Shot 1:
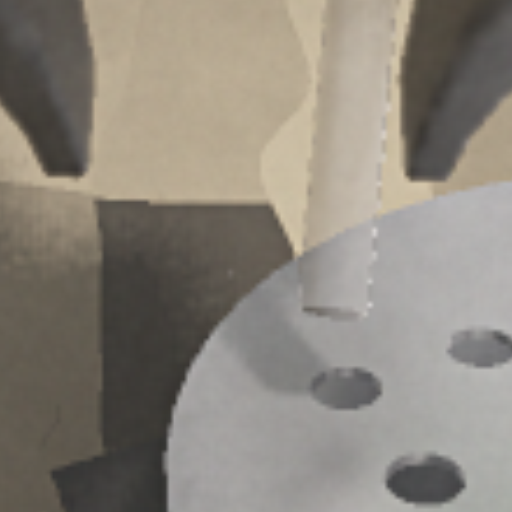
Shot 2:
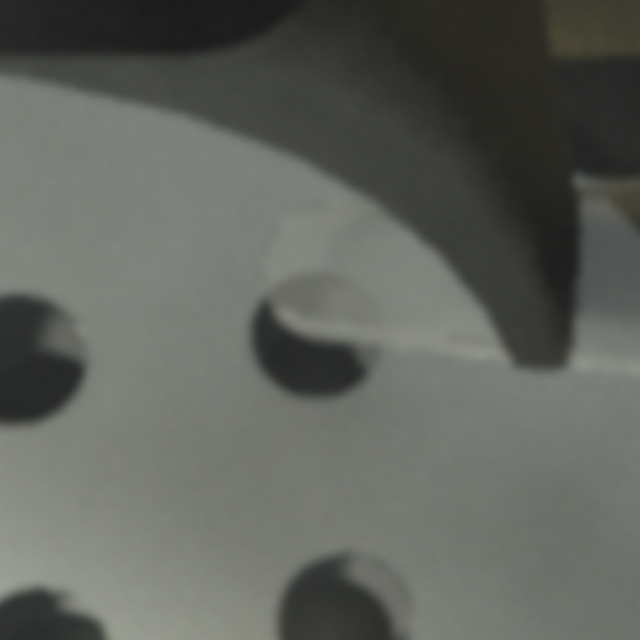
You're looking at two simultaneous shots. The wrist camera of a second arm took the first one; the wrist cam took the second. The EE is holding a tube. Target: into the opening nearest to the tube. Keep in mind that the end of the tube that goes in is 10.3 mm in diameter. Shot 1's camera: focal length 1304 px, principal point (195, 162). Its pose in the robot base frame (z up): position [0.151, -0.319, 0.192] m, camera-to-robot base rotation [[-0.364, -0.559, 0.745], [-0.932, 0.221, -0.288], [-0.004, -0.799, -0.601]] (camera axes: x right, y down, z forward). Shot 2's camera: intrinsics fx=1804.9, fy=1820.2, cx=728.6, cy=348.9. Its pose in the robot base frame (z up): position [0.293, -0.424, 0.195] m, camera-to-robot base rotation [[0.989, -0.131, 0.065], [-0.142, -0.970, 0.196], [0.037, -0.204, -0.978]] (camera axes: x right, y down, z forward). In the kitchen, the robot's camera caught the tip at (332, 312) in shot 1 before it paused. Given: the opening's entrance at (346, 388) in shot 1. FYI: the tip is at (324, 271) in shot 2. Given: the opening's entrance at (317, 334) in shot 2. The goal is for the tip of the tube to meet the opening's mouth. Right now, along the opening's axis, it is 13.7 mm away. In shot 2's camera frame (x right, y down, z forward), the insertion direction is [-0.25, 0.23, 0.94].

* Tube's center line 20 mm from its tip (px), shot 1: (345, 175)
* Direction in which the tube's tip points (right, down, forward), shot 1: [-0.09, 0.99, 0.06]
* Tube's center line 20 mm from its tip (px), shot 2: (432, 273)
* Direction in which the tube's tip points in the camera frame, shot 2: [-0.55, -0.04, 0.84]
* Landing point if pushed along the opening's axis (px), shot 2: (318, 315)
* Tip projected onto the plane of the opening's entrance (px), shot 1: (335, 390)

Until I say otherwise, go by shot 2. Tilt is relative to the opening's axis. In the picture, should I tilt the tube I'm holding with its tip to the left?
No

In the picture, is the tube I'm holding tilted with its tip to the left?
Yes

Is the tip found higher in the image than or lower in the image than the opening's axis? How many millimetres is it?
Higher, 2 mm

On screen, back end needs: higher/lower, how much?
Higher, 14°
